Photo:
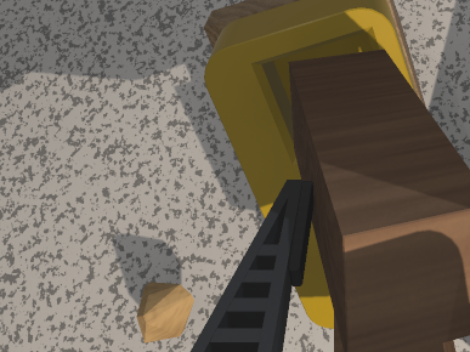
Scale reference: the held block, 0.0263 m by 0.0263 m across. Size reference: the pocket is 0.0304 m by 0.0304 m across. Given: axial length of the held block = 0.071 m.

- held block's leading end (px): (339, 99)
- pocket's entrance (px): (331, 97)
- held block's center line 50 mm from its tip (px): (388, 209)
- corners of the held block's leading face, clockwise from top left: (288, 61), (384, 48), (386, 134), (294, 150)
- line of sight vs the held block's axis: 29 deg
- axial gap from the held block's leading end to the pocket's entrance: 3.3 mm
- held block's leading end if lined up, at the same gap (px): (331, 103)
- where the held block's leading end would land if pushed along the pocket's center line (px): (339, 93)
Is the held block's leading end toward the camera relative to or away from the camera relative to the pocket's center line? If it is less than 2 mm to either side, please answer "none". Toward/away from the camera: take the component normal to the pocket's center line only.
none
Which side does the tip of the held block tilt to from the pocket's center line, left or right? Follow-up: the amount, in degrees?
left, 11 deg
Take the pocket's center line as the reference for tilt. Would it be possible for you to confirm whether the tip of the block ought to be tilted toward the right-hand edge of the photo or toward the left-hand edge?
It ought to be tilted toward the right-hand edge.
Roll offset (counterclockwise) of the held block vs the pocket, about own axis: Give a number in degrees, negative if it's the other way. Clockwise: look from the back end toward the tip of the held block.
-16
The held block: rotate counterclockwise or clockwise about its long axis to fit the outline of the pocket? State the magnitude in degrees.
counterclockwise, 16 deg
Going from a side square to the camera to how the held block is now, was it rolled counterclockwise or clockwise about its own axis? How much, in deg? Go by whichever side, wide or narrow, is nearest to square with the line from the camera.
clockwise, 19 deg
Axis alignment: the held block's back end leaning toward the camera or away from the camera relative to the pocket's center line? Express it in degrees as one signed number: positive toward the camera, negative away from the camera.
4
